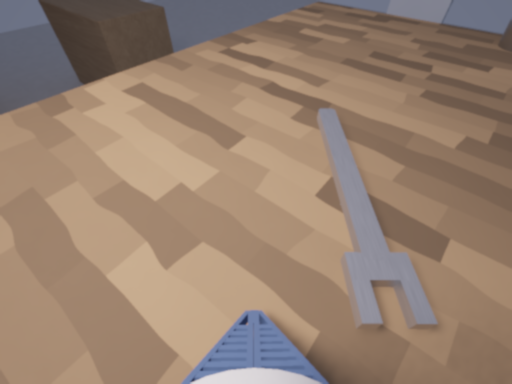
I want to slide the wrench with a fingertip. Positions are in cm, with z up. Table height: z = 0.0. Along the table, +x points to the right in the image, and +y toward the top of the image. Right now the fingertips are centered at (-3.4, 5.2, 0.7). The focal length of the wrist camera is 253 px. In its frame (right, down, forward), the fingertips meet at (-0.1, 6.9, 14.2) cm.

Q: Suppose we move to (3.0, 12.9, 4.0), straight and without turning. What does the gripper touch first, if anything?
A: Nothing

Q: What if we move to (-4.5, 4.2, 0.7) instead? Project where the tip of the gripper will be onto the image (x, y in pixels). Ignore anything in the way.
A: (233, 333)
